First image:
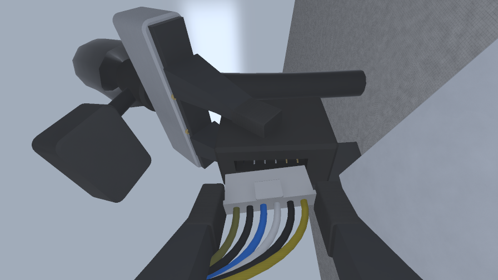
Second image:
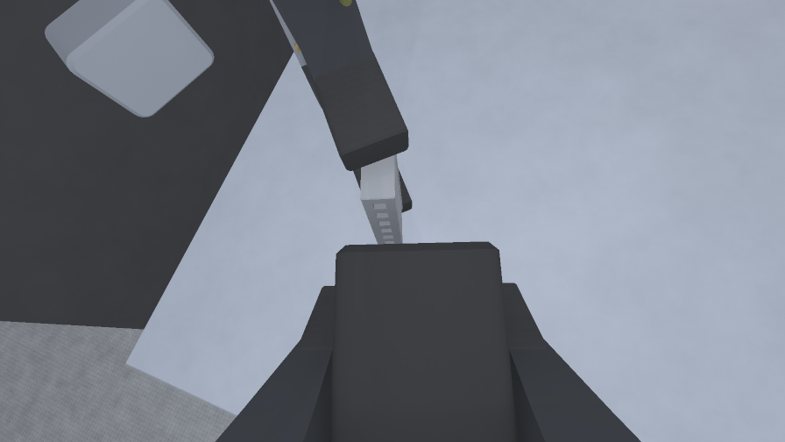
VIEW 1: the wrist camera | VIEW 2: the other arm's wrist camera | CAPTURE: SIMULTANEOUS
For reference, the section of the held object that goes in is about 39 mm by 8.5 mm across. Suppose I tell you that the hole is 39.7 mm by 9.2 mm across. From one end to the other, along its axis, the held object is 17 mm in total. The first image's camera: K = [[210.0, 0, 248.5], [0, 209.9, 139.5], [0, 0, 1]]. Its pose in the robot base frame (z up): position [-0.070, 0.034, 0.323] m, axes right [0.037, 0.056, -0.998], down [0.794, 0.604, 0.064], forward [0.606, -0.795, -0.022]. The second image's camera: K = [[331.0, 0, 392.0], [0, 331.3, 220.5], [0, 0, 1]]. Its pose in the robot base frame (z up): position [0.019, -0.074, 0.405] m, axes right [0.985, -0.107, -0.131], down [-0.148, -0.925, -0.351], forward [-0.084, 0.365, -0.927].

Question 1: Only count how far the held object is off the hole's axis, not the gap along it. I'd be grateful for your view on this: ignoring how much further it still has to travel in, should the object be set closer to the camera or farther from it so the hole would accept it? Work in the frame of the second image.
farther

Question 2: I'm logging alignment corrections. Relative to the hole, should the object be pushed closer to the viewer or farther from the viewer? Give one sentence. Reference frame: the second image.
It should be pushed farther from the viewer.

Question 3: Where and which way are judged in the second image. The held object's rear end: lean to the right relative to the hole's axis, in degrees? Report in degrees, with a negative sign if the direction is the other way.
0

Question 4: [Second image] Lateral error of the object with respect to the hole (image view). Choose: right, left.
Left

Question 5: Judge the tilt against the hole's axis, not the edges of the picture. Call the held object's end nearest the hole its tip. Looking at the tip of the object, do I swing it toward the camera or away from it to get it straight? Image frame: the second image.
Away
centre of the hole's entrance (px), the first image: [270, 165]
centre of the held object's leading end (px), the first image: [265, 174]
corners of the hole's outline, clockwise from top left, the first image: [233, 160], [308, 158], [306, 169], [236, 171]
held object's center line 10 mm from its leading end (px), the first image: [267, 191]
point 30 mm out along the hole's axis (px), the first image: [273, 217]
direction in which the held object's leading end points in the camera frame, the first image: [-0.08, -0.67, 0.73]
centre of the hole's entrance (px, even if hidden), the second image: [402, 262]
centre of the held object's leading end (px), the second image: [385, 227]
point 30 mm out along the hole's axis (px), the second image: [401, 168]
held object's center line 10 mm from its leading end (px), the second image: [385, 196]
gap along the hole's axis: 10.1 mm
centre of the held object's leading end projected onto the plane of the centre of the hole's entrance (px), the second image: [385, 260]
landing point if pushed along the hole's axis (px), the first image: [264, 159]

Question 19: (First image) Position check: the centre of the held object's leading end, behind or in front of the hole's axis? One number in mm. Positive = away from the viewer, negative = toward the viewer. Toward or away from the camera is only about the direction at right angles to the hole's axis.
-4.9

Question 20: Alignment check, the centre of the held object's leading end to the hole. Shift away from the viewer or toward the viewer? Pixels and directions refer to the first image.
away
